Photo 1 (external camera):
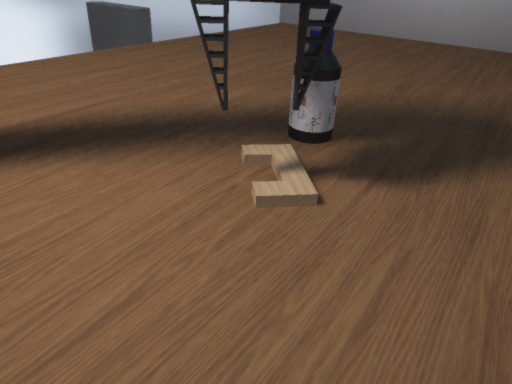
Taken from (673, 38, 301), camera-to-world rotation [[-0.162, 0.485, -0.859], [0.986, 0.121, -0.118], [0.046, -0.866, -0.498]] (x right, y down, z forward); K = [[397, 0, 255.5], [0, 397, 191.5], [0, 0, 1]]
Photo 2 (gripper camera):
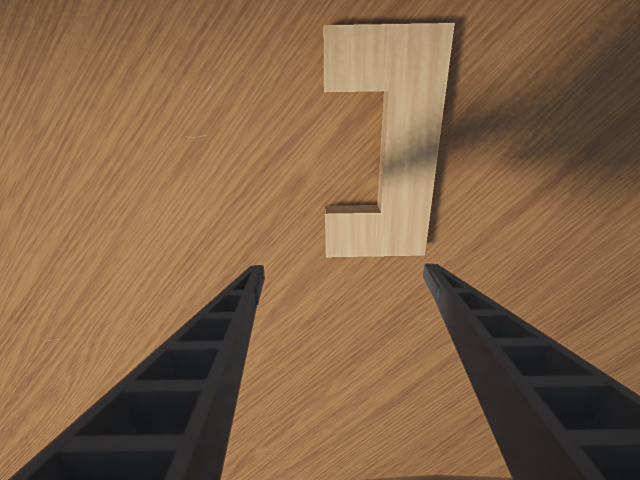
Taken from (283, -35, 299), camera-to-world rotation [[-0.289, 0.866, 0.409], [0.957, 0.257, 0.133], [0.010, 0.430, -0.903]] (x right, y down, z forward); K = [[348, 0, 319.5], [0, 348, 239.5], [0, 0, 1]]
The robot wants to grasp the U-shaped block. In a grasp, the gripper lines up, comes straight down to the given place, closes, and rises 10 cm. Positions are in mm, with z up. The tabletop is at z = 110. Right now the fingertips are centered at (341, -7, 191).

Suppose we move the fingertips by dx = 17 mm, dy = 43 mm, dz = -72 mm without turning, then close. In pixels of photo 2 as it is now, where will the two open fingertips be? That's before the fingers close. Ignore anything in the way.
(346, 251) and (443, 250)

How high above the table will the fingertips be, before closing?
9 mm

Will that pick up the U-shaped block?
No

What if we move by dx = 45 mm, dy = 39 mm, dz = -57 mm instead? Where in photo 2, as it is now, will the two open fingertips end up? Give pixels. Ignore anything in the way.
(327, 302) and (426, 301)

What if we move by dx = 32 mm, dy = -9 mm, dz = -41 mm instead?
(242, 279) and (357, 278)

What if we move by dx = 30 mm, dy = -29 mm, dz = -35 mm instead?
(201, 271) and (321, 270)

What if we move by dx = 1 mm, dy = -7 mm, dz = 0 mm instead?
(243, 270) and (403, 268)
